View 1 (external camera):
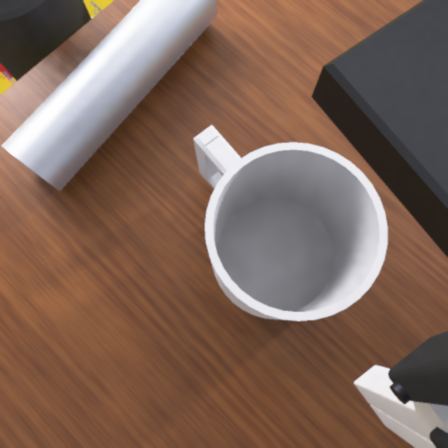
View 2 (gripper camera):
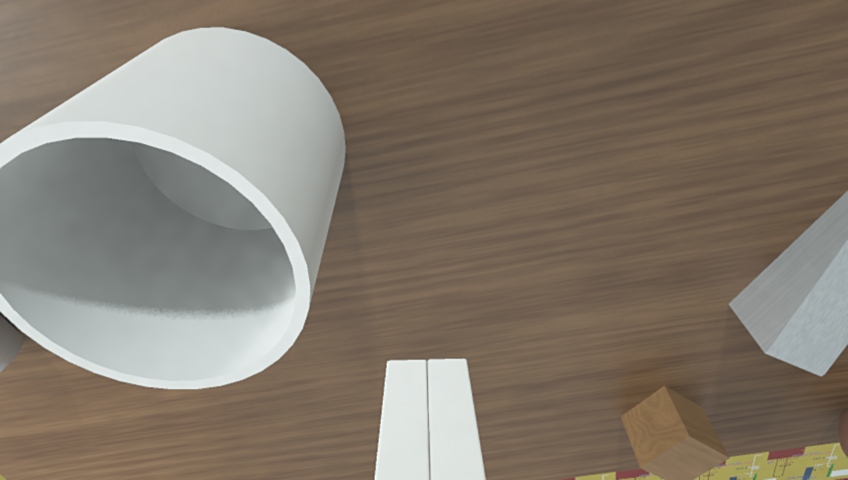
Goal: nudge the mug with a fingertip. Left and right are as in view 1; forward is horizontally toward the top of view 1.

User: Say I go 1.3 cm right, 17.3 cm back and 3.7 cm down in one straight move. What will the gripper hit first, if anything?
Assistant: Nothing
